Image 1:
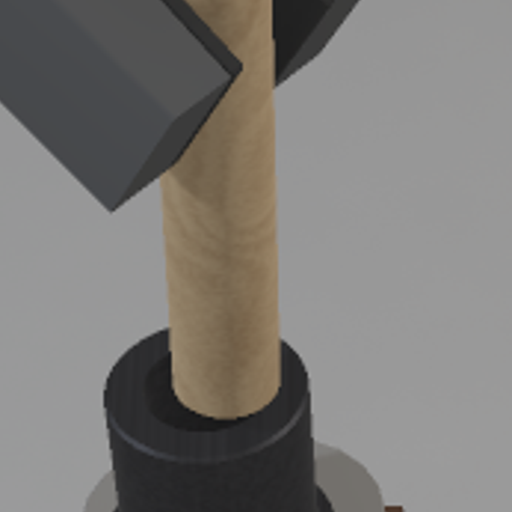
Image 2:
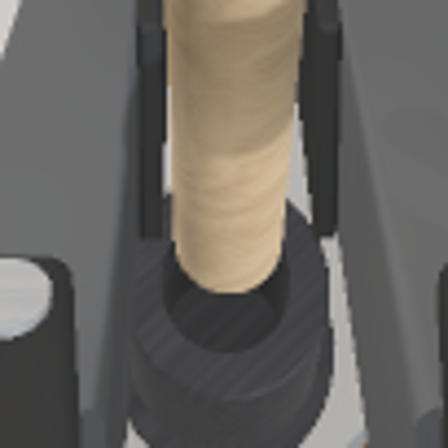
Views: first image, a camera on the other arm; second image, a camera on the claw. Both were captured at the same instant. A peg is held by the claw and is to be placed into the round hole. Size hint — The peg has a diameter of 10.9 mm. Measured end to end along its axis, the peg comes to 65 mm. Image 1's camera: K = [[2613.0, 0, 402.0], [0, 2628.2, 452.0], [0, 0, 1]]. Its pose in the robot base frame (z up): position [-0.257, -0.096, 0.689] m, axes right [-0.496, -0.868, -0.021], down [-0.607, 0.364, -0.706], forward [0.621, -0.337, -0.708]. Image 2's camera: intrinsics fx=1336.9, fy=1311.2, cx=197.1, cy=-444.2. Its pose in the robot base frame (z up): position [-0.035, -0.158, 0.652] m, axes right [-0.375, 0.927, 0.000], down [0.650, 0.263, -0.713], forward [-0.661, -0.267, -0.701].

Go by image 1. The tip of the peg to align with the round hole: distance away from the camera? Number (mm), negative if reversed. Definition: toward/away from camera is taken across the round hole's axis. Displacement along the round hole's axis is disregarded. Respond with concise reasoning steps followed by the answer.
Image 1: leading end at x=226, y=384, round hole at x=206, y=387
Image 2: leading end at x=227, y=239, round hole at x=225, y=281
Let g be the gap along the axis, d the offset away from image 1's camera, and s the offset to the right in image 1
s ≈ 2.1 mm
In image 1 it looks 0.0 mm out along the axis: 0.73 g + 0.69 d = 0.0
In image 2 it looks 3.8 mm out along the axis: 0.28 g - 0.72 d + 0.63 s = 3.8
Solving: g = 2.4 mm, d = -2.5 mm
So: 2.5
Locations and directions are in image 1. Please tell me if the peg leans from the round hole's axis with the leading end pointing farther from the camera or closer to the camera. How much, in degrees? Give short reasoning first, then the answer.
Leading end at x=226, y=384
30 mm back along its center line: x=217, y=155
If it were straight, that would be at x=204, y=150
The difference has a component of 6.1 px closer to the camera
At about 6.74 px/mm, that's 6.1 / 6.74 = 0.9 mm
Its back end leans asin(0.9 / 30) = 2° that way, so its leading end points farther from the camera
So: 2 deg farther
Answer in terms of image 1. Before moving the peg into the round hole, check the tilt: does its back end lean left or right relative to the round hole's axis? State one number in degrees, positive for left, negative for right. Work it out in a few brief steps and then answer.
Leading end at x=226, y=384
30 mm back along its center line: x=217, y=155
If it were straight, that would be at x=204, y=150
The difference has a component of 11.8 px right
At about 10.75 px/mm, that's 11.8 / 10.75 = 1.1 mm
Its back end leans asin(1.1 / 30) = 2° that way, so its leading end points left
So: -2
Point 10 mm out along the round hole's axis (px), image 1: x=198, y=314
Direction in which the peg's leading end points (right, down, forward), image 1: [-0.02, 0.69, 0.73]
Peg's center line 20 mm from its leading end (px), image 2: x=230, y=153
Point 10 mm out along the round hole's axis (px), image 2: x=227, y=247
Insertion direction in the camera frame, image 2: [0.00, 0.71, 0.70]
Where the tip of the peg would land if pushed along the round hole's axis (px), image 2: x=227, y=247
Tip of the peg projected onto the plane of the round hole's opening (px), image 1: x=228, y=401
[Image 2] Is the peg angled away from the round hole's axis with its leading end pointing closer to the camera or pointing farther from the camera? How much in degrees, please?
3 deg closer
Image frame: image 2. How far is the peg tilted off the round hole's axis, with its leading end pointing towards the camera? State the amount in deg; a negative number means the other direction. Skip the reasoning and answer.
3
